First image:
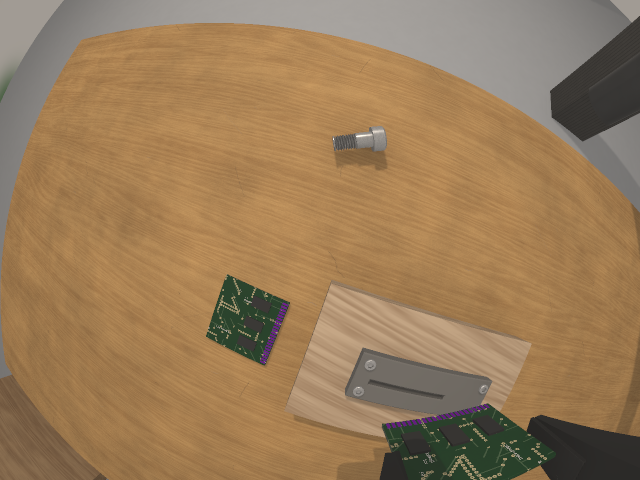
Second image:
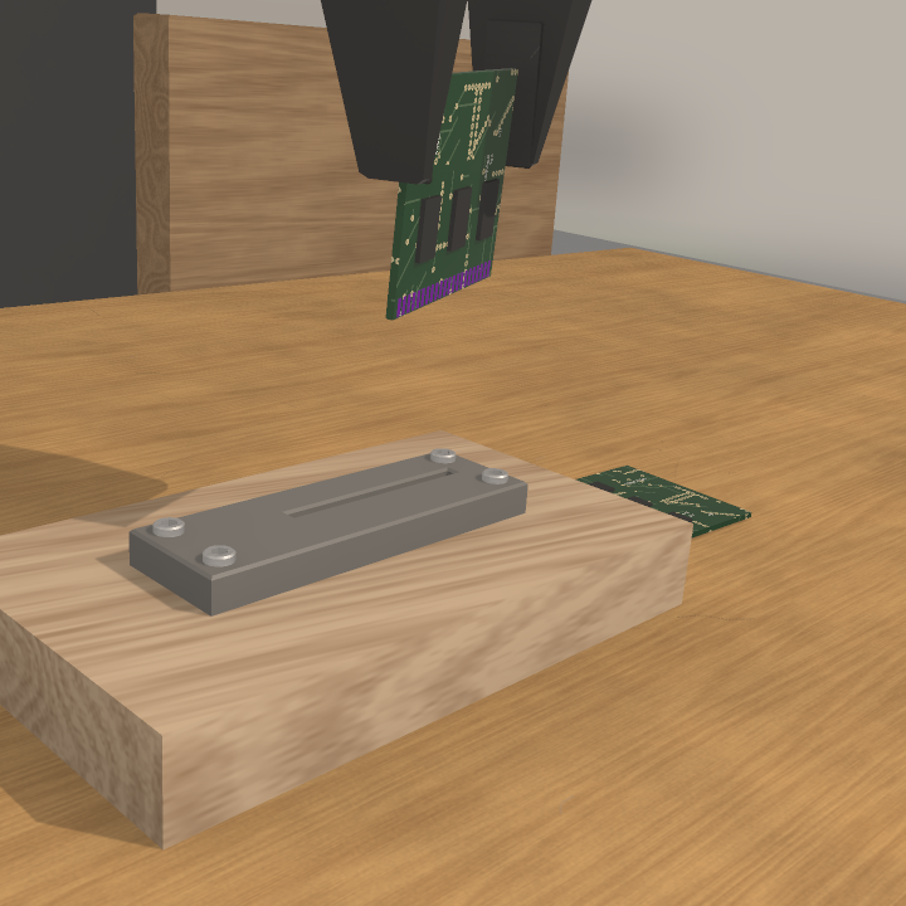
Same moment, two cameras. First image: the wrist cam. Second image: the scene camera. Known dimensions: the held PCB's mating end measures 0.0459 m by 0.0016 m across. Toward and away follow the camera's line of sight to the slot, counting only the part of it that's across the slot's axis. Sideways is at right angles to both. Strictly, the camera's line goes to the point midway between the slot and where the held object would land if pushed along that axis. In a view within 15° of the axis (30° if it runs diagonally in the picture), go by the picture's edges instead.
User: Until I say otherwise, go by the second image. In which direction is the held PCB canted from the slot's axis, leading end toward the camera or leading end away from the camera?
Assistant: Away
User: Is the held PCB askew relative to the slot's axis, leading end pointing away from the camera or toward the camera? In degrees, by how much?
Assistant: Away, 4°
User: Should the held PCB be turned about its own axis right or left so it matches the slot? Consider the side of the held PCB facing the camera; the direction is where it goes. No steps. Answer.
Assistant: Left
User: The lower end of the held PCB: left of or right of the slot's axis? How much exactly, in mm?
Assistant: Right, 11 mm
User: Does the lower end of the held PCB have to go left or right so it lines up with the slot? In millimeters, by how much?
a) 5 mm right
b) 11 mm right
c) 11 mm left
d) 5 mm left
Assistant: c
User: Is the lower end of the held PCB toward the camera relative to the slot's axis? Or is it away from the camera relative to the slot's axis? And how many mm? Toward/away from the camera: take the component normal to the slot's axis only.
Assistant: Toward, 6 mm
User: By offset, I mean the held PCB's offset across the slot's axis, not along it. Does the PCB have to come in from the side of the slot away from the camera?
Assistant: No
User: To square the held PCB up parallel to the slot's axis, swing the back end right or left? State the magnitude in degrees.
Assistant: Left, 3°
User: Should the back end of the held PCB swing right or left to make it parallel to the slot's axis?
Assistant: Left
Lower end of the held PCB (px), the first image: [438, 416]
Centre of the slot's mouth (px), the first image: [408, 391]
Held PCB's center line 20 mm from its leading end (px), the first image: [460, 442]
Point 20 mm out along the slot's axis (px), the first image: [418, 410]
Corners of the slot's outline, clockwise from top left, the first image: [370, 380], [444, 396], [442, 400], [368, 384]
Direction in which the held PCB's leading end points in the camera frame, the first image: [0.01, 0.12, 0.99]
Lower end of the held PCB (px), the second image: [442, 296]
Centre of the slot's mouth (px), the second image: [376, 490]
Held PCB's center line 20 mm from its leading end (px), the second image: [453, 197]
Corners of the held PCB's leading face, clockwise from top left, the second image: [386, 318], [483, 275], [490, 277], [393, 320]
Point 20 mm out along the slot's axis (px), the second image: [380, 403]
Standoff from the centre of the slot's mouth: 45 mm
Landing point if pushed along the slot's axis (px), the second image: [428, 503]
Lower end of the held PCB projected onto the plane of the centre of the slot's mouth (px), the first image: [410, 371]
